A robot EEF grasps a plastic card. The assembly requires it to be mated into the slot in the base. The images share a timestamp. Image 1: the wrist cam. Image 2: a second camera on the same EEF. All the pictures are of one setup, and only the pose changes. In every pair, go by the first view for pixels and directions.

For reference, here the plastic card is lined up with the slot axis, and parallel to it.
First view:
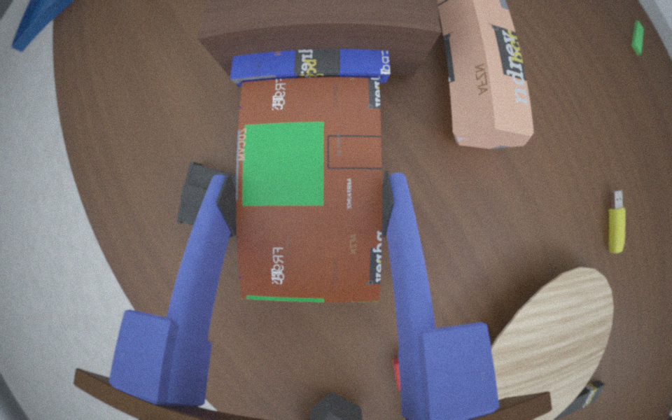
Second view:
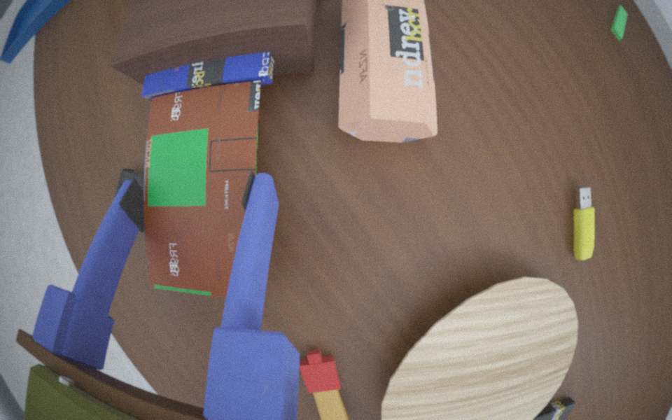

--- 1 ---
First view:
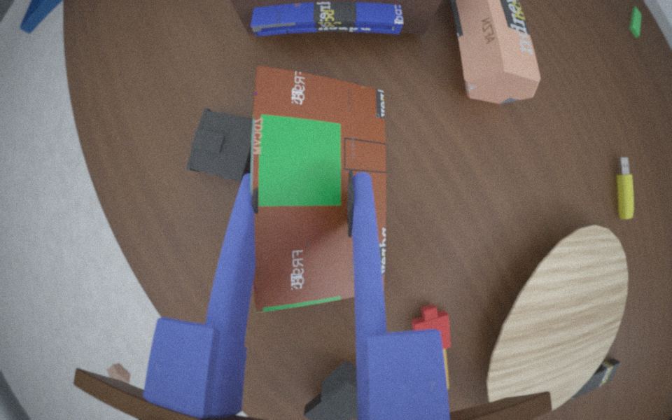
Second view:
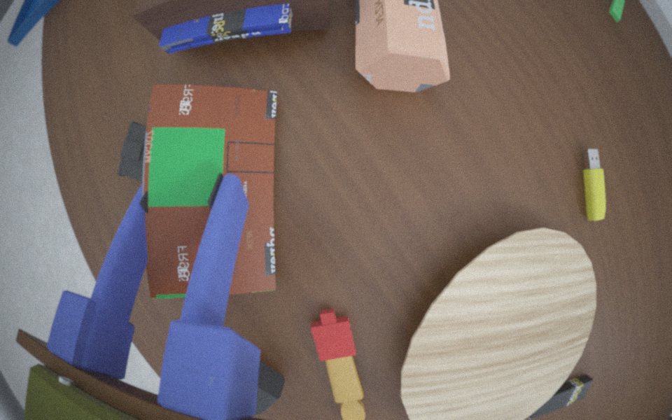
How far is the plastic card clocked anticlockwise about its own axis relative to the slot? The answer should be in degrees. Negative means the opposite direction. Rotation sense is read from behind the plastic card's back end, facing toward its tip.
-28

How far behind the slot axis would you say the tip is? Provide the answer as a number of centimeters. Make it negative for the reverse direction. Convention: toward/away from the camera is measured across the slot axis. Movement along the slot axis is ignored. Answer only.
0.26

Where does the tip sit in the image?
(326, 77)

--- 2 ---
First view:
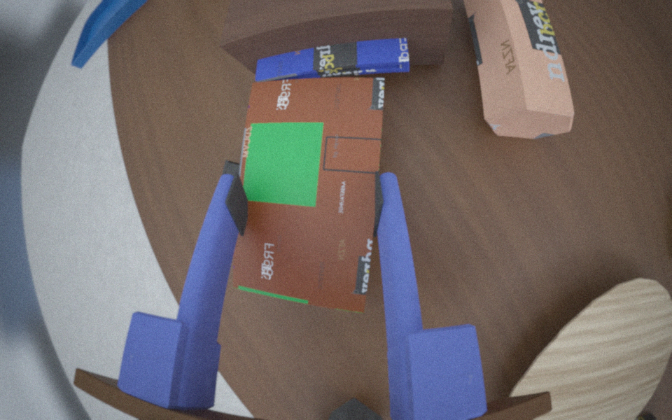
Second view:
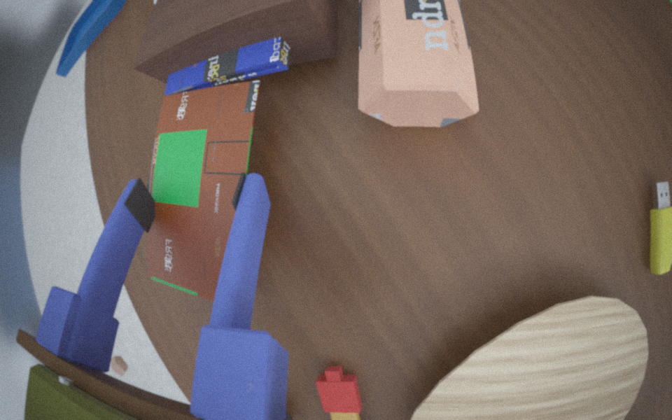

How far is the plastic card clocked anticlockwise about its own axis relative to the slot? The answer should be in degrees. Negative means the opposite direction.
-3

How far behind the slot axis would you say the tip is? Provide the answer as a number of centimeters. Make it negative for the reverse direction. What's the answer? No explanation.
0.04

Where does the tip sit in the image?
(313, 78)
